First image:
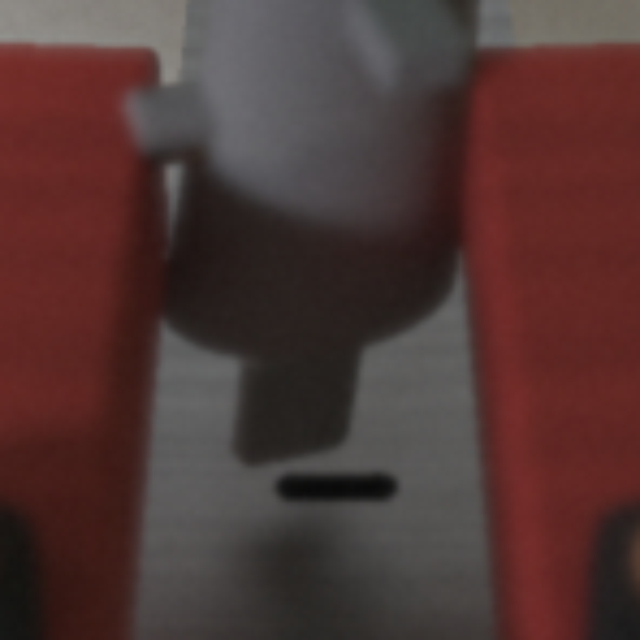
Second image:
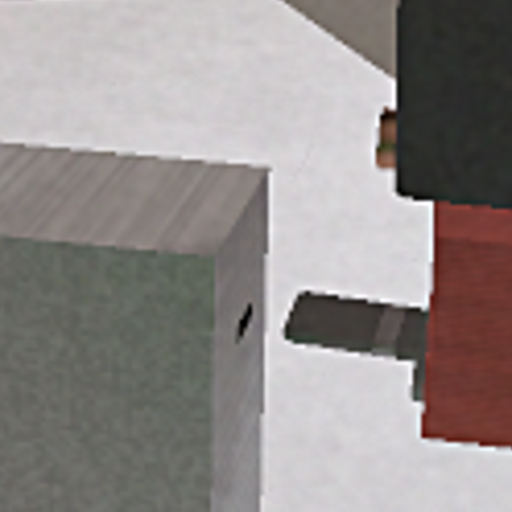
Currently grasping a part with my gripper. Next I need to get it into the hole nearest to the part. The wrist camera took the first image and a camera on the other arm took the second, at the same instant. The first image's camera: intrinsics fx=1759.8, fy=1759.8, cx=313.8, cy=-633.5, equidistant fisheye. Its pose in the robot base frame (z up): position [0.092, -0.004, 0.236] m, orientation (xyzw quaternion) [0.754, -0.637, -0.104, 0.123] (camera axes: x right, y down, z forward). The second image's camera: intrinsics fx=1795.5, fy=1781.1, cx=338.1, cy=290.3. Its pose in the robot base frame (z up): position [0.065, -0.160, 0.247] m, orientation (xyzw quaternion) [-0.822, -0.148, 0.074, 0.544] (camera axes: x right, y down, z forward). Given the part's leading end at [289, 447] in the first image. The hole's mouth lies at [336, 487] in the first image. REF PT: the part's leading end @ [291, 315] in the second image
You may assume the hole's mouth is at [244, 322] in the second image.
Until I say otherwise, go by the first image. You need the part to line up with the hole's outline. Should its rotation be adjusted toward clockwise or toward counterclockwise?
It should be adjusted toward clockwise.
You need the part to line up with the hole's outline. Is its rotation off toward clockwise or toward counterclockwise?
It's off toward counterclockwise.
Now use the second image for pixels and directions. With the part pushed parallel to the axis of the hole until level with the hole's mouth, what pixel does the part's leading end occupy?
[249, 311]
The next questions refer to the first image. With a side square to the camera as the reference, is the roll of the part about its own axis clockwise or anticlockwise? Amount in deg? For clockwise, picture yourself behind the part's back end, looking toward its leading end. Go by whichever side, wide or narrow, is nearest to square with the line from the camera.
anticlockwise, 25°
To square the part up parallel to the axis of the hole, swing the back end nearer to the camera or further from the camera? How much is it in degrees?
nearer, 1°
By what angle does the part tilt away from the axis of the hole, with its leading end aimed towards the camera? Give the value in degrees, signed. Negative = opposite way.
1
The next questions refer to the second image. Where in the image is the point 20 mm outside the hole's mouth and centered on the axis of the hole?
[459, 344]
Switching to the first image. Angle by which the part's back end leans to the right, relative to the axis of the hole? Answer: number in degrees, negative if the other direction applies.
5
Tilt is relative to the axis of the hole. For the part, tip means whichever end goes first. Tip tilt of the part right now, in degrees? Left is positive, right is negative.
+5°
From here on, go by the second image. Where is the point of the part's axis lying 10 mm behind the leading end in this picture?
[395, 331]
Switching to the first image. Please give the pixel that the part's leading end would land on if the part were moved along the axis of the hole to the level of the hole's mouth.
[290, 488]
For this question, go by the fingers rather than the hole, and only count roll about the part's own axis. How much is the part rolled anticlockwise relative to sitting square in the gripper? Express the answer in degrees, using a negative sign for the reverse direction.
20
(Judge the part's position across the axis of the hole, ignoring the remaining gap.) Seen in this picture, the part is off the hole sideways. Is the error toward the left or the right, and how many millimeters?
Toward the left, 2.5 mm
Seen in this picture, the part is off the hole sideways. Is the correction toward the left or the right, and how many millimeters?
Toward the right, 2.5 mm
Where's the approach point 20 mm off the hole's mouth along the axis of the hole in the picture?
[339, 249]
